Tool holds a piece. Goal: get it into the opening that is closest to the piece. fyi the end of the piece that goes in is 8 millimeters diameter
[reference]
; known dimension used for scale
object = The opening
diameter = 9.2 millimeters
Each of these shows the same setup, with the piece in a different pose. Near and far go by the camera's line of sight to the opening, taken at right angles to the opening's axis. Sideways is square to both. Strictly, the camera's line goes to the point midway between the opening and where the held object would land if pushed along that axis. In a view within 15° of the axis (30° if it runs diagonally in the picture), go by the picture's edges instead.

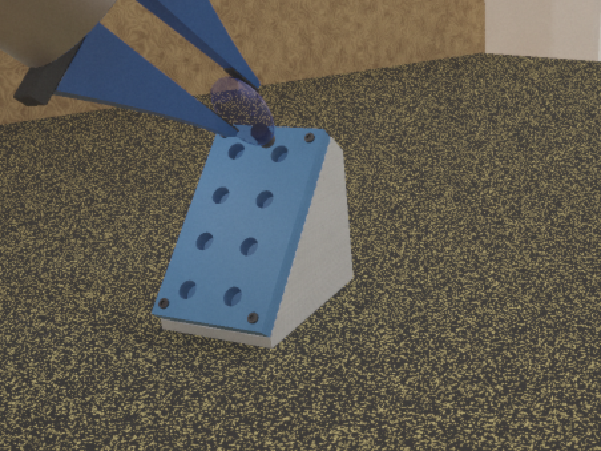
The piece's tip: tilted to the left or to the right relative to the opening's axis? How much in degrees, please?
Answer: 2 degrees left
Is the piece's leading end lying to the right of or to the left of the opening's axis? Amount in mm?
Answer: 0.2 mm right
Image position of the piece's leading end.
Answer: (267, 140)
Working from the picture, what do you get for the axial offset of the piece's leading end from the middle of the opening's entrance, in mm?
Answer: 12.3

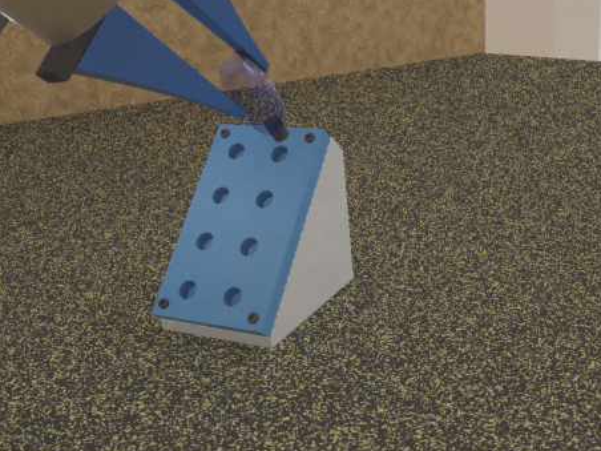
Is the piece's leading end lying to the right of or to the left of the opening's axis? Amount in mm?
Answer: 6.6 mm right
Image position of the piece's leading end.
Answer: (282, 136)
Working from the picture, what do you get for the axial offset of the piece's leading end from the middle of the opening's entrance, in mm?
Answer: 6.5

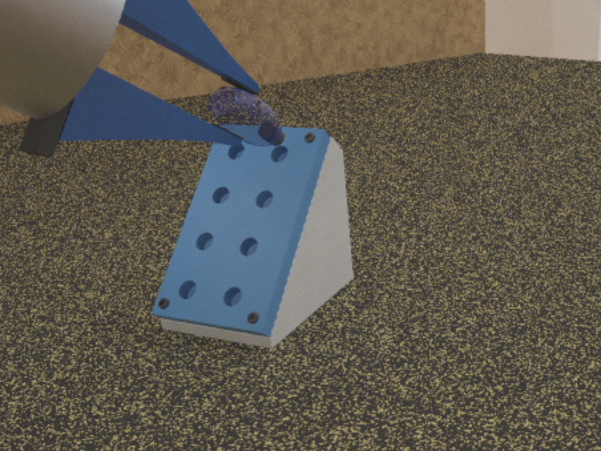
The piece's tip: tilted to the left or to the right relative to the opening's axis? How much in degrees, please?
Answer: 9 degrees right
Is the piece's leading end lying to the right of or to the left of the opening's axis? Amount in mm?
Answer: 4.5 mm right
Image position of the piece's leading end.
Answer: (277, 138)
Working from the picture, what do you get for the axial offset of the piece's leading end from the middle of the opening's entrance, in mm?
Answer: 12.1
